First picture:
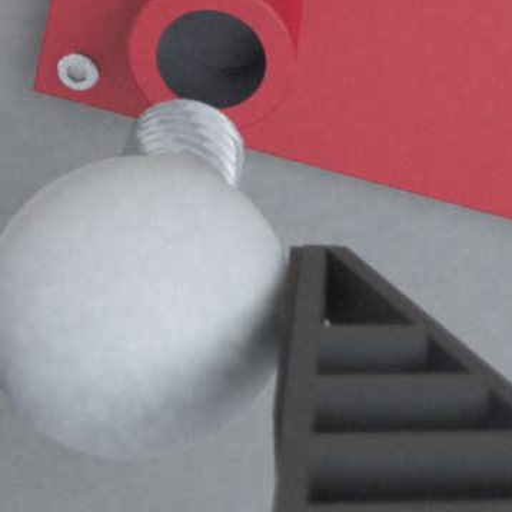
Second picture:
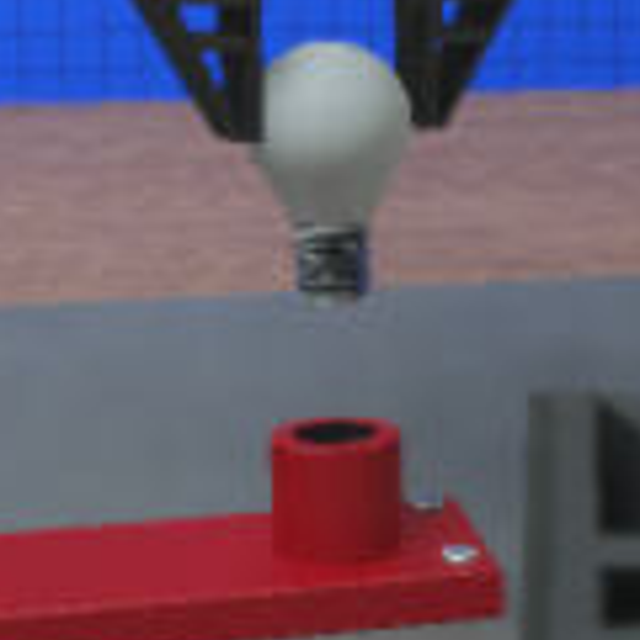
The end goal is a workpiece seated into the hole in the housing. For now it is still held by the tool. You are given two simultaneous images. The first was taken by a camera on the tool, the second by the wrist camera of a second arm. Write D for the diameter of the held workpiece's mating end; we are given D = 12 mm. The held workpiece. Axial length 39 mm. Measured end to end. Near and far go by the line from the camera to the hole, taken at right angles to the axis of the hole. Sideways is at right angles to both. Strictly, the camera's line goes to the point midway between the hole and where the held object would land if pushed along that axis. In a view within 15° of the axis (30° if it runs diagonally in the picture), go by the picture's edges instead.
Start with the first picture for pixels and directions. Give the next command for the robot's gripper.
It's lined up and straight, so guide it straight in.
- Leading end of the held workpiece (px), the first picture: (186, 148)
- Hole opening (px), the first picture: (211, 60)
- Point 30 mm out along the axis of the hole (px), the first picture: (173, 190)
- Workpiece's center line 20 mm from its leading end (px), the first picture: (154, 259)
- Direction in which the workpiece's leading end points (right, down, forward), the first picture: [-0.07, -0.50, 0.86]
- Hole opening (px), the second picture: (335, 432)
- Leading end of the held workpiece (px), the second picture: (332, 297)
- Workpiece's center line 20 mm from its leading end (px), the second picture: (329, 167)
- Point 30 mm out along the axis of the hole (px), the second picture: (332, 241)
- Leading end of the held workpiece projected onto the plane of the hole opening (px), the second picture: (335, 432)
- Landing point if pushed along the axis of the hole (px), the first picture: (211, 62)
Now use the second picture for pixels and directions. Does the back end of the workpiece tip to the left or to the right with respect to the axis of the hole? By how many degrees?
0°
